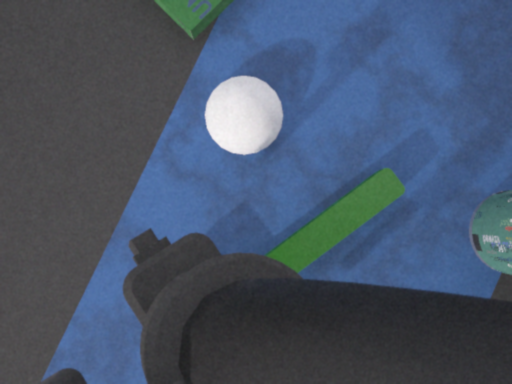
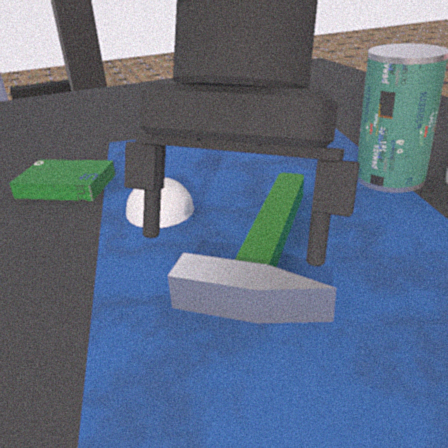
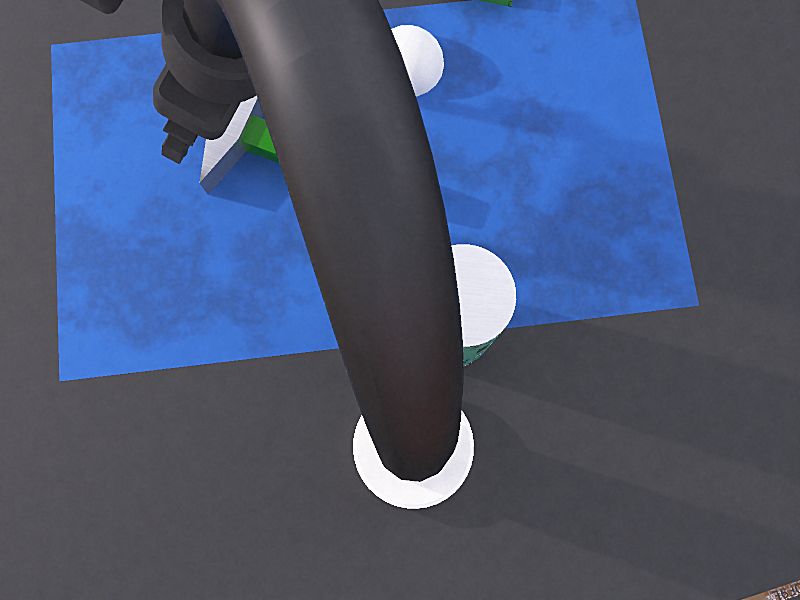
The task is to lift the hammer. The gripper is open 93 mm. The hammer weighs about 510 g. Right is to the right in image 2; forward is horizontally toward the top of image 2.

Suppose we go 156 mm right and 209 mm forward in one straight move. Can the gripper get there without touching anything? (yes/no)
no
